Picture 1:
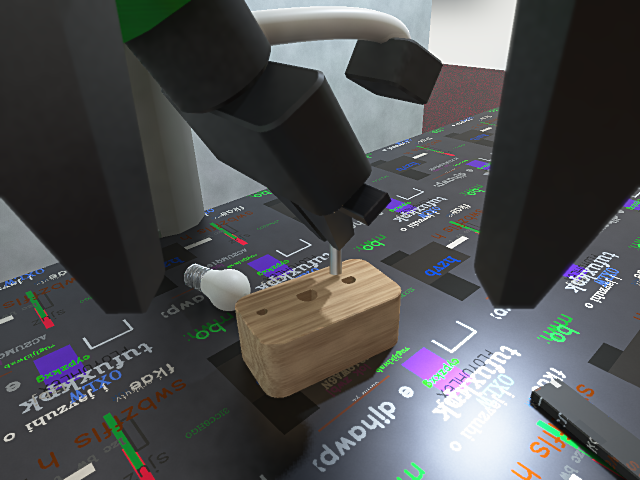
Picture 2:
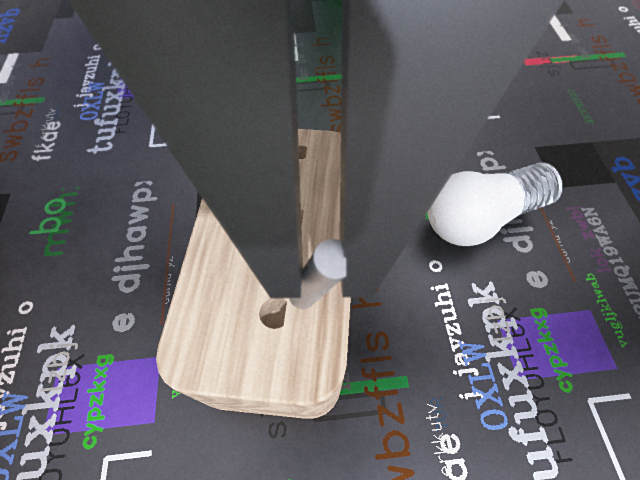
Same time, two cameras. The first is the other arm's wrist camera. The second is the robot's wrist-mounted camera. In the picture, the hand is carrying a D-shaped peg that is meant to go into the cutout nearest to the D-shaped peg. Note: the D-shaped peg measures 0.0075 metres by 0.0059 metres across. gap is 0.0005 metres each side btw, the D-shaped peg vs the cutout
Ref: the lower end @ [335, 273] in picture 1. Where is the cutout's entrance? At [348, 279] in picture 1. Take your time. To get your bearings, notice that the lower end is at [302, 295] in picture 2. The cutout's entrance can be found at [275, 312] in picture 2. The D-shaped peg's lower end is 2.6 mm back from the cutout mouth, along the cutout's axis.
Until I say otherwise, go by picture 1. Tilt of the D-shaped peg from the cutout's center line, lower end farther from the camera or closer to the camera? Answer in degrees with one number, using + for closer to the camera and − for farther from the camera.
16.0

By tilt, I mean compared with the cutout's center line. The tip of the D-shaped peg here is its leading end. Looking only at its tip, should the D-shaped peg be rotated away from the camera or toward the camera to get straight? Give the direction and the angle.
Away from the camera, 16.0°

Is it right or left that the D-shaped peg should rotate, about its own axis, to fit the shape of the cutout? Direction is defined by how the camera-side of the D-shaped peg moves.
Left

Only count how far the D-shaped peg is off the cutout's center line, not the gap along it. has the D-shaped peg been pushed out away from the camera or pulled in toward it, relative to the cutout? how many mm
pushed out away from the camera, 3.2 mm

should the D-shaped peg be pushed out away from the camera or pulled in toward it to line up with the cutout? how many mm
pulled in toward the camera, 3.2 mm

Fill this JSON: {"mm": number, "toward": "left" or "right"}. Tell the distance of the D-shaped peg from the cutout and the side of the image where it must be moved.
{"mm": 7.5, "toward": "right"}
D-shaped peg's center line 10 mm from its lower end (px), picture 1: [335, 256]
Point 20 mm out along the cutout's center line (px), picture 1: [348, 250]
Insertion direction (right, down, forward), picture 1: [0.03, 0.87, 0.49]
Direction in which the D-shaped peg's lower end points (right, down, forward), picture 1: [0.02, 0.97, 0.23]
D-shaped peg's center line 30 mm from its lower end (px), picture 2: [328, 264]
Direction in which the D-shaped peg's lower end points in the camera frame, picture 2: [-0.21, 0.32, 0.92]
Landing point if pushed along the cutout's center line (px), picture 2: [303, 298]
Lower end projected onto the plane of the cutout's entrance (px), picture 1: [335, 276]

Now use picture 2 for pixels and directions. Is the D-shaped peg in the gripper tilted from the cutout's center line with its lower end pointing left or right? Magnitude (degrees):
Left, 9.5°
